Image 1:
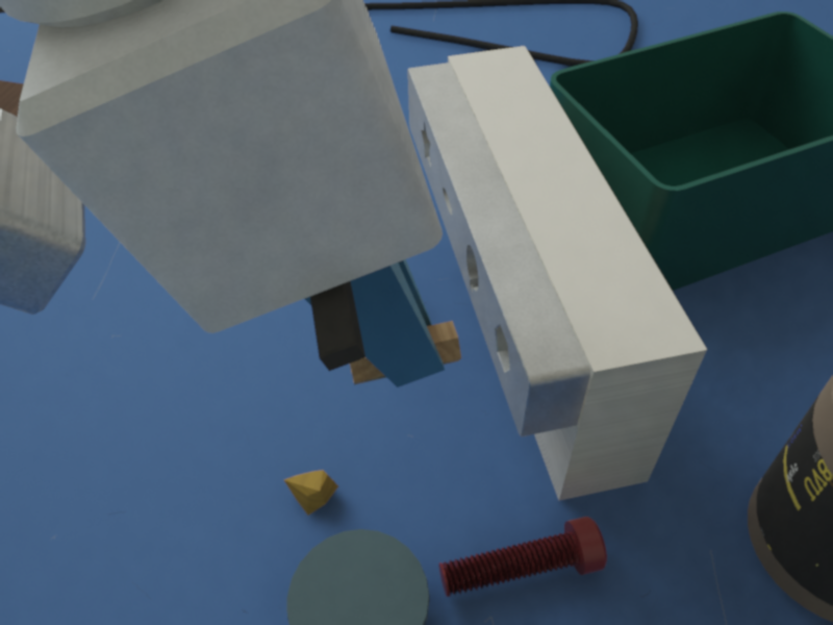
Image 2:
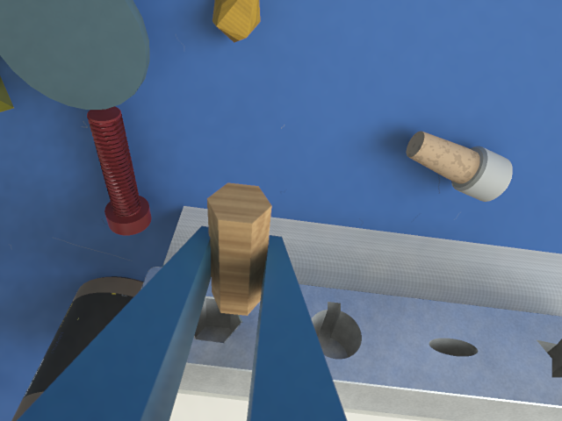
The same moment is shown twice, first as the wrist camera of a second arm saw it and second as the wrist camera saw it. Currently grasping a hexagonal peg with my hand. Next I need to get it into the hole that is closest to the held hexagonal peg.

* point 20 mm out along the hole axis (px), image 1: (443, 359)
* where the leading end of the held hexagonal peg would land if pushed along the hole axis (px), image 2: (235, 320)
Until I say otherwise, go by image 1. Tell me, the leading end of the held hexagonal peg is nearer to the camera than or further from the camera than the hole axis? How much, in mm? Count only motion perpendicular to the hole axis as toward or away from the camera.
further, 4.2 mm
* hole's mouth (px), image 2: (214, 318)
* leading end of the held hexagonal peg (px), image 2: (237, 295)
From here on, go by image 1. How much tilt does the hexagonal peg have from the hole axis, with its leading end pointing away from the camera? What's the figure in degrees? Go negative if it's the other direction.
-0.3
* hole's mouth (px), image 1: (502, 348)
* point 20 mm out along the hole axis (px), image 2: (214, 281)
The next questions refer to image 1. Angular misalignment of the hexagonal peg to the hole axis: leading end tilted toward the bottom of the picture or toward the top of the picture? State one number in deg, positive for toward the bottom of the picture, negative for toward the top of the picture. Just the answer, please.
-2.2
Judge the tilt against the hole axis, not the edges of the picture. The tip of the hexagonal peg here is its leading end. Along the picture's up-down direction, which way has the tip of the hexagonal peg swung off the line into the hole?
Upward
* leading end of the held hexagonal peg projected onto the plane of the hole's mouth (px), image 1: (496, 333)
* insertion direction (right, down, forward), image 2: [-0.11, 0.71, 0.70]
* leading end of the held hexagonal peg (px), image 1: (455, 341)
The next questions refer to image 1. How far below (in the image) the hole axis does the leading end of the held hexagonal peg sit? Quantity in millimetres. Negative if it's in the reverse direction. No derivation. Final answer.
-5.2
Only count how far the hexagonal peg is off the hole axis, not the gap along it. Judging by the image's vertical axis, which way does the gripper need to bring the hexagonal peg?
Down
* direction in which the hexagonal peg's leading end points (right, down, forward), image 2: [-0.09, 0.73, 0.68]
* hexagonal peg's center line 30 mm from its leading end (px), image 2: (238, 221)
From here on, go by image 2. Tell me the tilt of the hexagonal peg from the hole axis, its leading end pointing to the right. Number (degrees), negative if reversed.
1.3
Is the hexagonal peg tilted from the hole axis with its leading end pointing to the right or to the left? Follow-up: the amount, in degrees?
right, 1.3°
